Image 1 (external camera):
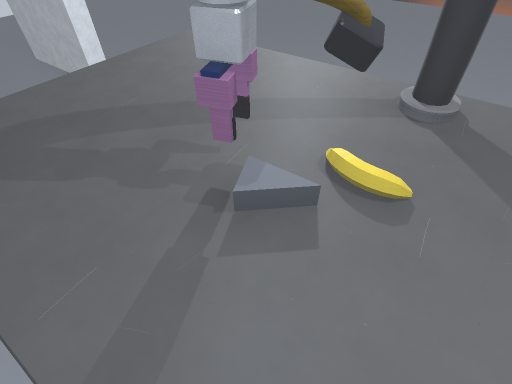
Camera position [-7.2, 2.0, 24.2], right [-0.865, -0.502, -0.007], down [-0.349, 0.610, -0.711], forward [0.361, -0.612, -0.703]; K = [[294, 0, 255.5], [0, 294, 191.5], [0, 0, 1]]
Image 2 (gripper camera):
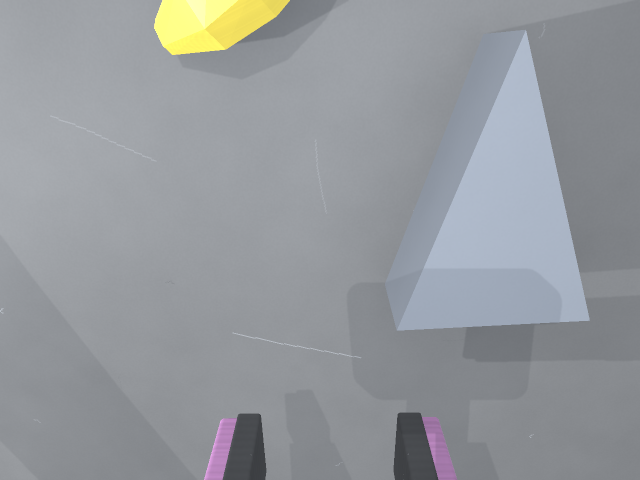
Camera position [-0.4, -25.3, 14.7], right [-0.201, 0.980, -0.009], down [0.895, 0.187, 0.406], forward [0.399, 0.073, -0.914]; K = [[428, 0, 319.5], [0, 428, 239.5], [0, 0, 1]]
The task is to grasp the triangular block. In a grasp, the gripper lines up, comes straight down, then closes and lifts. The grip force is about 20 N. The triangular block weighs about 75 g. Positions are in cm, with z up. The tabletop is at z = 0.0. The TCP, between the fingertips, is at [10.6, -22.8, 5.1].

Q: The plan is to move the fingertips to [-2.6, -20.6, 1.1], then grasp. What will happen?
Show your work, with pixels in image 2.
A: Open fingertips: [432, 4] and [580, 1]
Their height above the table: 1.1 cm
Way in: clear.
The fingers overlap it by 1.9 cm from their tips.
Width at the pads: 0.3 cm
Once gripped, the pads press on it about 20° from head-on.
Weight: about 75 g
Center of mass: [484, 225], 5.6 cm horizontally from the middle of where it's gripped
The pads can hold that.
Answer: It's held firmly, and lifts cleanly.

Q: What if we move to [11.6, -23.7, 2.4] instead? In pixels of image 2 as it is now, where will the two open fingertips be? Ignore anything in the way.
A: [245, 398] and [353, 398]
